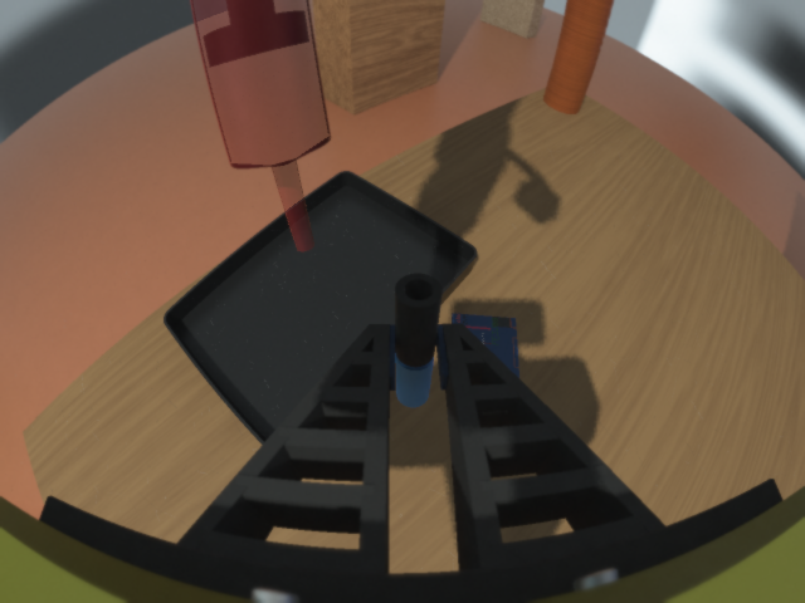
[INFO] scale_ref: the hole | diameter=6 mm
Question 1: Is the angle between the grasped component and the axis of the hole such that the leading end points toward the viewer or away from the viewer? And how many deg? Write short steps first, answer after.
If it were straight, the grasped component would be seen about 53° from end-on
It's seen about 60° from end-on
Its tail end leans 60 - 53 = 7° away from the viewer, so its leading end points toward the viewer
Answer: 7° toward
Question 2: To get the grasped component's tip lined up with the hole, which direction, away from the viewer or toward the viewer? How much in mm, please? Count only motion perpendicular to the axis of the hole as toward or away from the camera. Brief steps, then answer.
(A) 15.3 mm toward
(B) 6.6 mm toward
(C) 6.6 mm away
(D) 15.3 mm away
Leading end at [305, 246], hole at [418, 289]
Gap along the axis ≈ 2.3 mm
Pushed straight in, it lands at [307, 254]
Its miss has a component of 47.4 px away from the viewer
Scale that way ≈ 3.1 px/mm
Offset = 47.4 / 3.1 = 15.3 mm
Answer: A
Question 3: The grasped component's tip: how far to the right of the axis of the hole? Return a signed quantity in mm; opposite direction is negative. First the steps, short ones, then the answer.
Leading end at [305, 246], hole at [418, 289]
Gap along the axis ≈ 2.3 mm
Pushed straight in, it lands at [307, 254]
Its miss has a component of 107.3 px to the left
Scale that way ≈ 4.62 px/mm
Offset = 107.3 / 4.62 = 23.2 mm
Answer: -23.2
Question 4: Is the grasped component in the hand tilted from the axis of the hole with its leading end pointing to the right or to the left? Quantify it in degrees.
4° right
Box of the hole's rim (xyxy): [404, 279, 433, 300]
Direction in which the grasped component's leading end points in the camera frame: [0.09, 0.74, 0.66]
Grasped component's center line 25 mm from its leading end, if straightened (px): [286, 145]
